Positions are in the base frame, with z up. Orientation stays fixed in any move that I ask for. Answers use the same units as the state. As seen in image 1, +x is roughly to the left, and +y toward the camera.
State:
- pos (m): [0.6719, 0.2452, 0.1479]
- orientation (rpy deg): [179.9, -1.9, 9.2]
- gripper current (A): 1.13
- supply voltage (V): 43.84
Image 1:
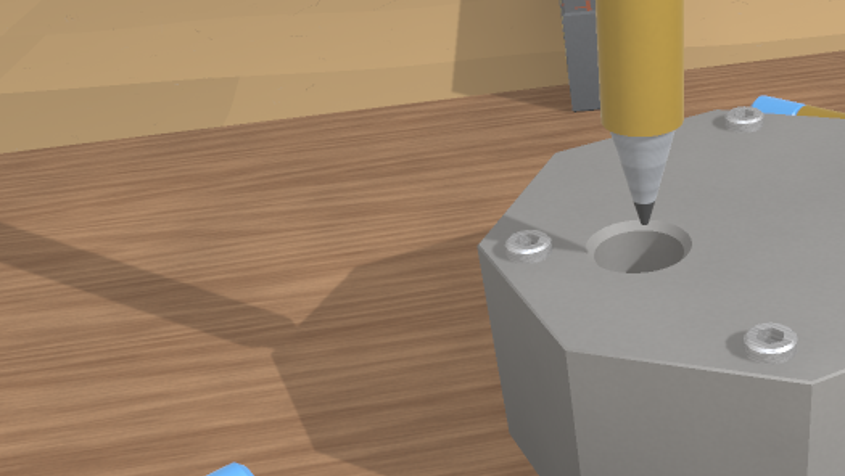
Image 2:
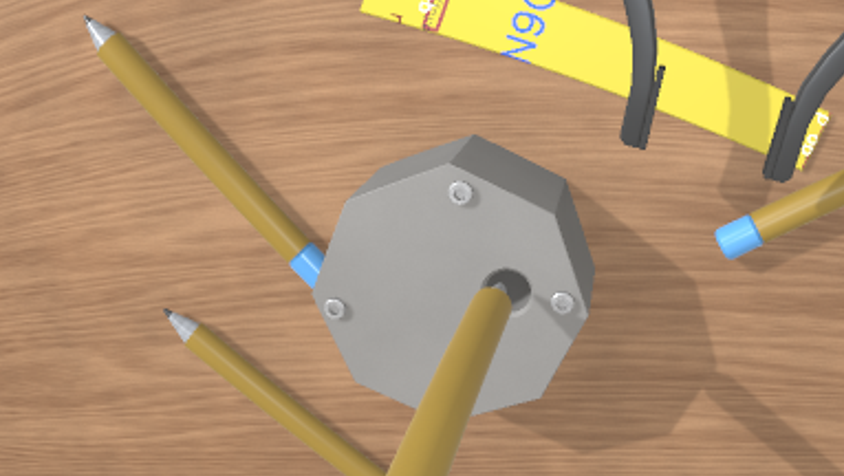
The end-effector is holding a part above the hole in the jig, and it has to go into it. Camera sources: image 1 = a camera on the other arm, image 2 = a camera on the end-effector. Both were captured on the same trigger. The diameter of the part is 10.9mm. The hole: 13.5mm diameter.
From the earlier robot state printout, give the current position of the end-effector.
[0.6719, 0.2452, 0.1479]
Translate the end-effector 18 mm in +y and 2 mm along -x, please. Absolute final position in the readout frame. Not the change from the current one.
[0.6699, 0.2632, 0.1479]
